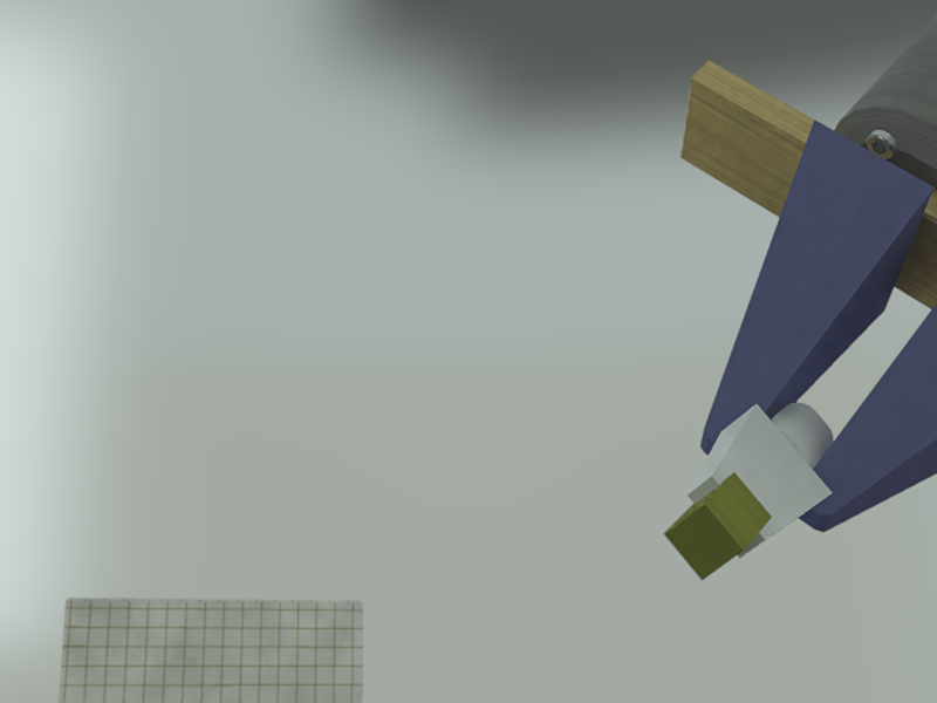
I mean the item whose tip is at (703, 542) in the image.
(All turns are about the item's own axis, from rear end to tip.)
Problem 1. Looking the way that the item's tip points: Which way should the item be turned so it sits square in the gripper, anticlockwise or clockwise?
clockwise
